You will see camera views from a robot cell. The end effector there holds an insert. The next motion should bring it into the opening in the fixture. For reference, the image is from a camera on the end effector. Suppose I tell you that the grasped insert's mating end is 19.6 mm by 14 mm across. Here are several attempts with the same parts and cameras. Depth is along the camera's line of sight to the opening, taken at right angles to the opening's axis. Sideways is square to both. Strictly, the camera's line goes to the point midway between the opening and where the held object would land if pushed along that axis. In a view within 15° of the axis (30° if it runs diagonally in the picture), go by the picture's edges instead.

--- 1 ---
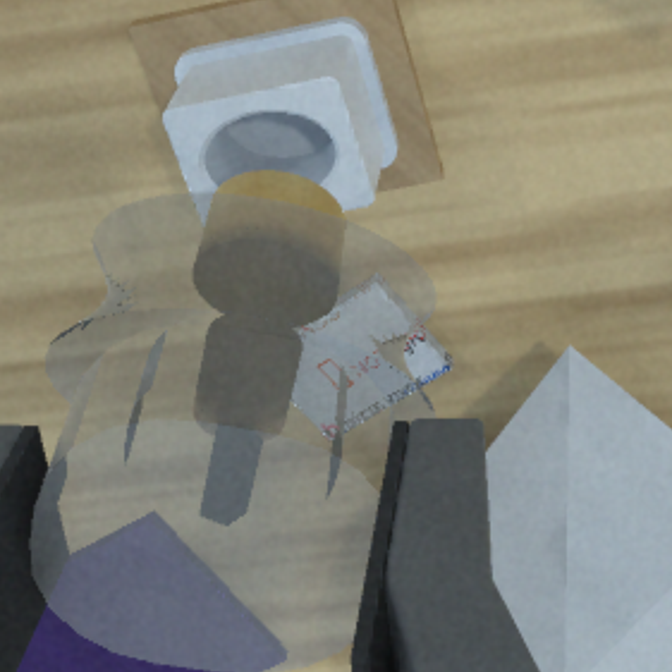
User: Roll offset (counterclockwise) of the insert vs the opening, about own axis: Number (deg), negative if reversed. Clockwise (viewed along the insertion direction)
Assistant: -28
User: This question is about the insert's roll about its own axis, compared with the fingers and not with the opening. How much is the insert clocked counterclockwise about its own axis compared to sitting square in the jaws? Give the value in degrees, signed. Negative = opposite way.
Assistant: -17
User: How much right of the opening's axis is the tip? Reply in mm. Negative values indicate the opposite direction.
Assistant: +4
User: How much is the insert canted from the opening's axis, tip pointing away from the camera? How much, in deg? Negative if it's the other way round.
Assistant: 0

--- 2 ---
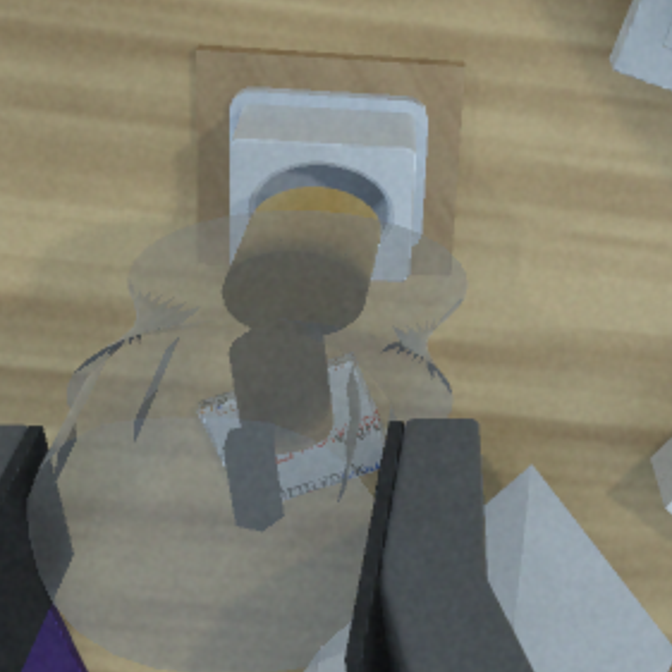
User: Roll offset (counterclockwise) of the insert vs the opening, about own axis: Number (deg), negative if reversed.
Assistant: +7
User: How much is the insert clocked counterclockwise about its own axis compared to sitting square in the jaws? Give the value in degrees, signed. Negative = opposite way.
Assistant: 0
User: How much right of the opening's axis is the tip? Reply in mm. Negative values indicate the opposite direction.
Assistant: 0
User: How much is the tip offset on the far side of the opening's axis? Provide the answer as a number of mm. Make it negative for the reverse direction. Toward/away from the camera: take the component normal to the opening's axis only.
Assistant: -2
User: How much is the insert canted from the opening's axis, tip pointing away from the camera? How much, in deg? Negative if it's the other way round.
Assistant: -7

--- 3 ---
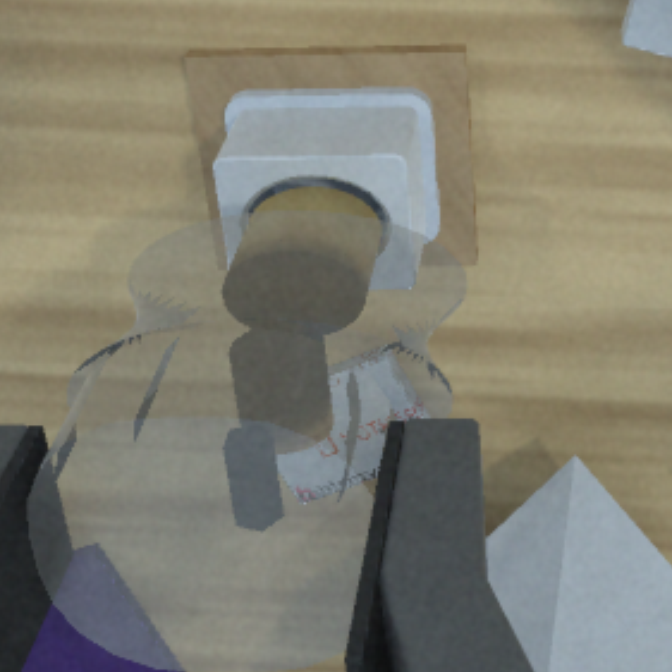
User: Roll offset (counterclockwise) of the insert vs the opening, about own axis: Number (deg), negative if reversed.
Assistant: 0
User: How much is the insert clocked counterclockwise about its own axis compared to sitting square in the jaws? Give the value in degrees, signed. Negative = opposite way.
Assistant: 0
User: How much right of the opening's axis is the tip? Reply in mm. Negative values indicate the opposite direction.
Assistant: 0
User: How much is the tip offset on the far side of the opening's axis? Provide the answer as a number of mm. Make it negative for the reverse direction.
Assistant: 0
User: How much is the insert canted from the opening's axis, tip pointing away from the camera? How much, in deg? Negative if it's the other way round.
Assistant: 0

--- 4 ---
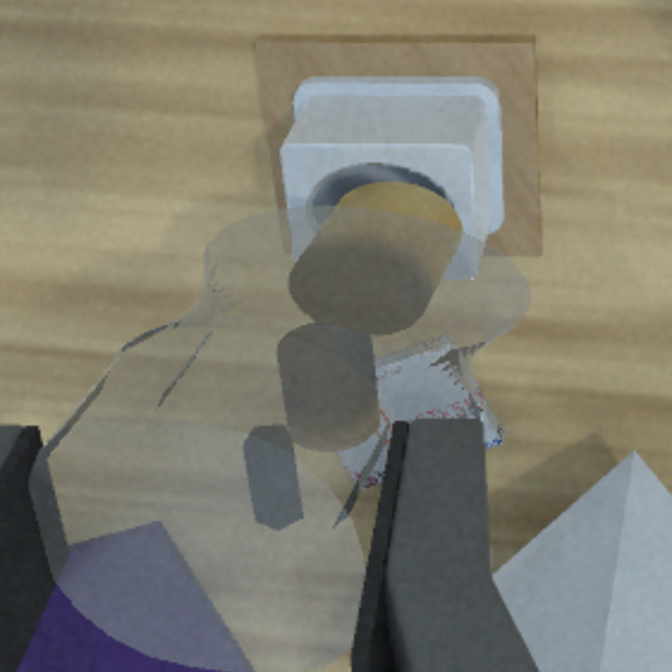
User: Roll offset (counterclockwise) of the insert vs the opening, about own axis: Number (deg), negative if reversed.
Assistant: 0
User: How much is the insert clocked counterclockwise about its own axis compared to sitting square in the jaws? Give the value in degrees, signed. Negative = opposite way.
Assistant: 0
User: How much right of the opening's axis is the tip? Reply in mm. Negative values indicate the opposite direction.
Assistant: +3
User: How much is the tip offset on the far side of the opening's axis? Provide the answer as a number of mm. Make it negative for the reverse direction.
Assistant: -1
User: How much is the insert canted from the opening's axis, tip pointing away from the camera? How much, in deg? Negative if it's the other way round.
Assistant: -4

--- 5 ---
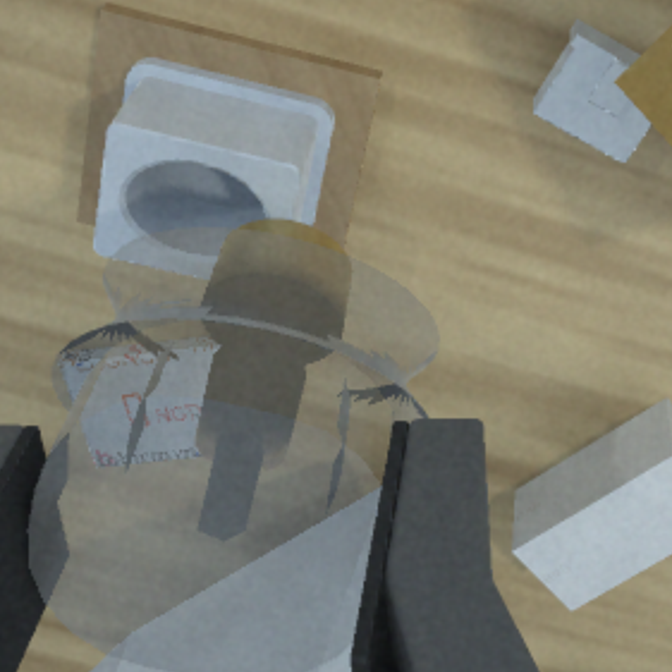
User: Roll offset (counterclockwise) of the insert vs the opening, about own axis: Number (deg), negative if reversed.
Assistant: -2
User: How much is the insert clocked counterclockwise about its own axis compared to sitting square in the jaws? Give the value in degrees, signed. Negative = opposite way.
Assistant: -18
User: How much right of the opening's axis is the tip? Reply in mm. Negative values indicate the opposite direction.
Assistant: +15
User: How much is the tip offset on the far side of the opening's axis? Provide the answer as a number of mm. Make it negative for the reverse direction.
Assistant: +1
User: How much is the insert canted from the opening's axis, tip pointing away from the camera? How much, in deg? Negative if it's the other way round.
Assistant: +6

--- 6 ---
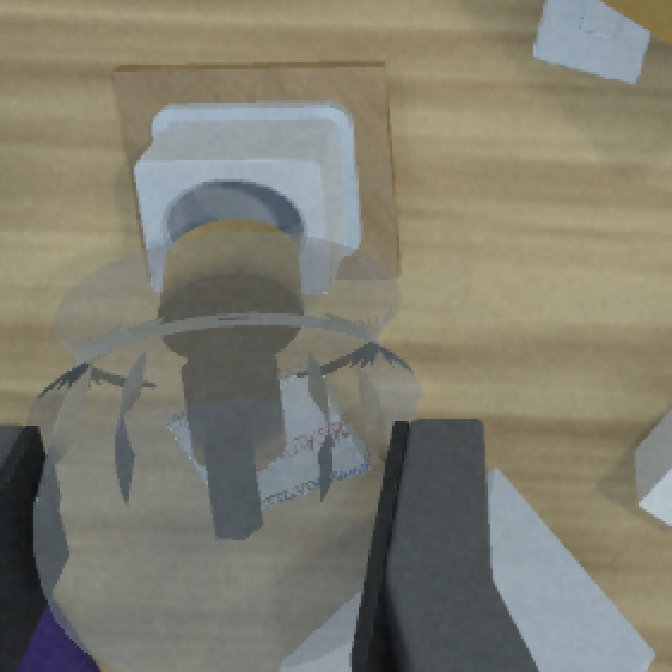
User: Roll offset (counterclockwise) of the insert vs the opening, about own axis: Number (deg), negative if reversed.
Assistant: 0
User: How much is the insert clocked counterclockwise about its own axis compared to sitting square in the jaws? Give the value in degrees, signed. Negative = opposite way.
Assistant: 0
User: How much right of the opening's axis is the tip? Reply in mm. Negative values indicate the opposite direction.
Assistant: +2
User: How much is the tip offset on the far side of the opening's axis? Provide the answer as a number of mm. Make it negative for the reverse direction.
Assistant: +1
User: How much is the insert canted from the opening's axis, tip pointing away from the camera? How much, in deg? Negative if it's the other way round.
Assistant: +6
